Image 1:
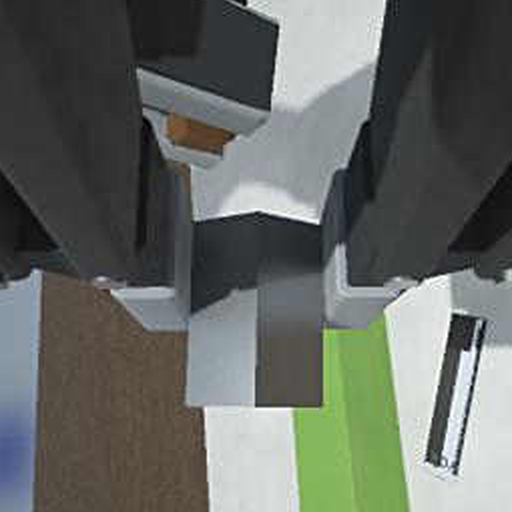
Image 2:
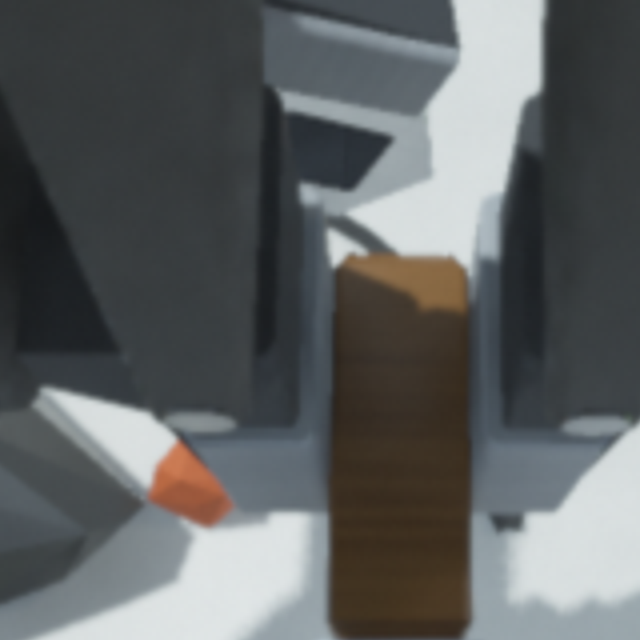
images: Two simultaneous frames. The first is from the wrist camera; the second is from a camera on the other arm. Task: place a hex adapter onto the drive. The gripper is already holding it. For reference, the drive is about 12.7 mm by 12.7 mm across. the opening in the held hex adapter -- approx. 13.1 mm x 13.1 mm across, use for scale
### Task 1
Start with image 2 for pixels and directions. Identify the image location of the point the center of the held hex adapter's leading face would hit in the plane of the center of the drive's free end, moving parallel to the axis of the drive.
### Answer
(316, 315)
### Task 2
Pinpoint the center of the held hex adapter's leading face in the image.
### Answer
(321, 153)
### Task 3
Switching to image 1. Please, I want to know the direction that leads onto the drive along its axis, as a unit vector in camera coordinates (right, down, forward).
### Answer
[0.04, -0.99, 0.13]
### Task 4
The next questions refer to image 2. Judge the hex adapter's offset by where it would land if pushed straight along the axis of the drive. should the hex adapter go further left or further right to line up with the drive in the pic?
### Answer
further right
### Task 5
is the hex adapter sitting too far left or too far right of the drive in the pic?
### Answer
too far left
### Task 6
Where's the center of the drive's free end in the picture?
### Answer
(401, 274)
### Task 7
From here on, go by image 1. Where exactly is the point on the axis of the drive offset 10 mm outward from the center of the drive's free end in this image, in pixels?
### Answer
(198, 188)
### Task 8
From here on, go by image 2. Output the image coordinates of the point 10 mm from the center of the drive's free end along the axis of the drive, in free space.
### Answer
(402, 185)
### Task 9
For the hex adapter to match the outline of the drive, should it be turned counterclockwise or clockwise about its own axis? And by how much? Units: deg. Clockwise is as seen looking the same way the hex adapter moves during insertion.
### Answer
25 degrees clockwise
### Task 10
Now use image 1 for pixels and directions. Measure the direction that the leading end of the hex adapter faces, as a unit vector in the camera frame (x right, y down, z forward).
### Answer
[0.01, -0.98, 0.17]
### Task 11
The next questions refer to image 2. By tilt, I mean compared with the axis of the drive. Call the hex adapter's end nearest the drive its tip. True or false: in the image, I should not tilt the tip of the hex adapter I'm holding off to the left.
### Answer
False
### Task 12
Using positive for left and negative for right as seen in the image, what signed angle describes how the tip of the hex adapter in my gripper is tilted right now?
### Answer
-3°
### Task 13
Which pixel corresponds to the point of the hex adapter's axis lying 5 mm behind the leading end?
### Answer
(319, 115)
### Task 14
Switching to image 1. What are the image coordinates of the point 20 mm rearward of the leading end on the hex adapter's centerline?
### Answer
(256, 332)
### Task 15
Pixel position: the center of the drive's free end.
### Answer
(201, 143)
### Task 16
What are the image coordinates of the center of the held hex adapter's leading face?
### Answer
(258, 233)
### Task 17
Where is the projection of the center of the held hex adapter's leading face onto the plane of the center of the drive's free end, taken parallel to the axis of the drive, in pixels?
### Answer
(263, 139)
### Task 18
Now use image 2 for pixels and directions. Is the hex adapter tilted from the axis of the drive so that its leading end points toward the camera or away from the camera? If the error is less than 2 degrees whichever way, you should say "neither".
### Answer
neither
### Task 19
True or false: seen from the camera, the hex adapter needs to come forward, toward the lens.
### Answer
True
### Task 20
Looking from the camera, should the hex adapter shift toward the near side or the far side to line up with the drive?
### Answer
Near side
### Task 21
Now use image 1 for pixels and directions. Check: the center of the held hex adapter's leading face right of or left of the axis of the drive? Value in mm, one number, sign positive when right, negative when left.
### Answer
+13
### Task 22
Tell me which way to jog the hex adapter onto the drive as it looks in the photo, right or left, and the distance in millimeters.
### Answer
Left, 13 millimeters
